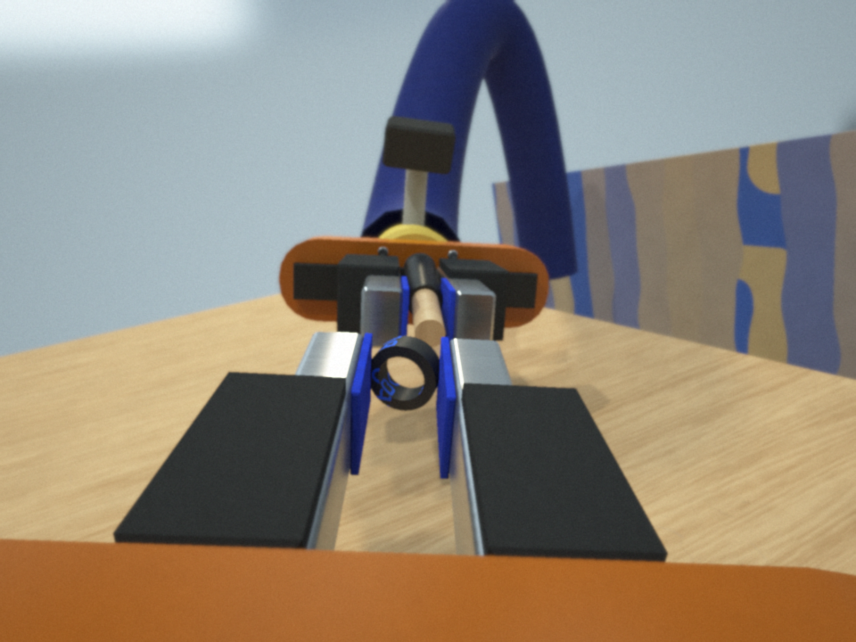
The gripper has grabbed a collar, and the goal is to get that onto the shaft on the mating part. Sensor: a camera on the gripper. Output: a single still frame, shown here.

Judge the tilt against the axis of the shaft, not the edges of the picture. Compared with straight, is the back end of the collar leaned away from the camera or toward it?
Toward the camera
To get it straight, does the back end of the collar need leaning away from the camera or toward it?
Away from the camera
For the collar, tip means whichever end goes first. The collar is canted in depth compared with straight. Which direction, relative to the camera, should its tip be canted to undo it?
Toward the camera
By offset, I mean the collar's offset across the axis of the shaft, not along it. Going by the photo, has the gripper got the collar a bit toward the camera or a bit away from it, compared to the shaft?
A bit toward the camera, 1.9 mm.
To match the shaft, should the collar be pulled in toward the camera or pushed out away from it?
Pushed out
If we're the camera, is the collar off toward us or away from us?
toward us
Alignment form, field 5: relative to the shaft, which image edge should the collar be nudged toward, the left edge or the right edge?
Right edge
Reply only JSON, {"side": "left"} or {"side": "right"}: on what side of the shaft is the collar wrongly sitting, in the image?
{"side": "left"}
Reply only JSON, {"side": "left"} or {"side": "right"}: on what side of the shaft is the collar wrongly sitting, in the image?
{"side": "left"}
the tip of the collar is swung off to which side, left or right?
right
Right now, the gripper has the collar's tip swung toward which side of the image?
Right
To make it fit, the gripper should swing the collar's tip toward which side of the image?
Left
